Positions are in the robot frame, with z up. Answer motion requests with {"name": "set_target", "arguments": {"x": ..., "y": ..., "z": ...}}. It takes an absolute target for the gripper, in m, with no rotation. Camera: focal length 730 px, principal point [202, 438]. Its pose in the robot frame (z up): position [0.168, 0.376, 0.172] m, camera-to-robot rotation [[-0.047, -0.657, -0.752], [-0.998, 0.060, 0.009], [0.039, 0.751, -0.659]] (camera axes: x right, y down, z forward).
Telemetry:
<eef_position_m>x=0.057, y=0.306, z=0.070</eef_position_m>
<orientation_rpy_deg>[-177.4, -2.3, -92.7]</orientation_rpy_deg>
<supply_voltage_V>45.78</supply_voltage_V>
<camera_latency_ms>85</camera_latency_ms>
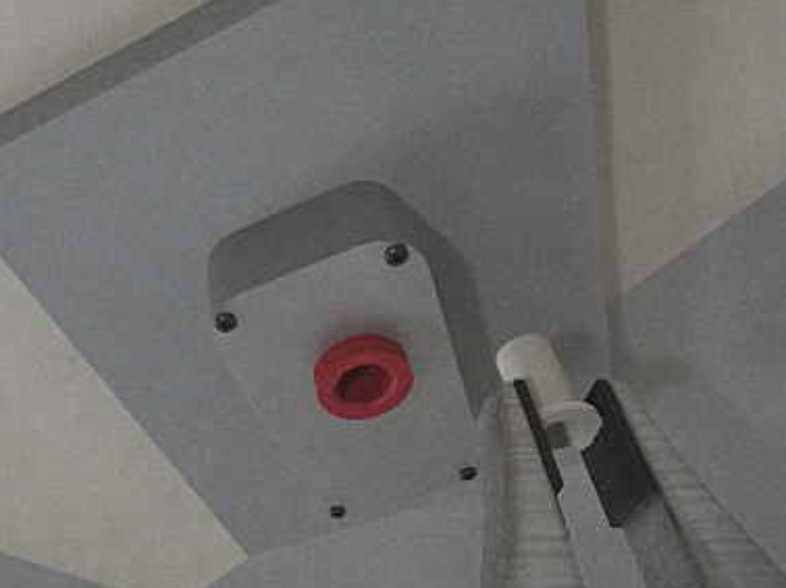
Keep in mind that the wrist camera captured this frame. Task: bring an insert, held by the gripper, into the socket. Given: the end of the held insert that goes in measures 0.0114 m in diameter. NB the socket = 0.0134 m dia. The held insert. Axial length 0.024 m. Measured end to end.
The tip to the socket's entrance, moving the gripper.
{"name": "set_target", "arguments": {"x": 0.043, "y": 0.338, "z": 0.064}}
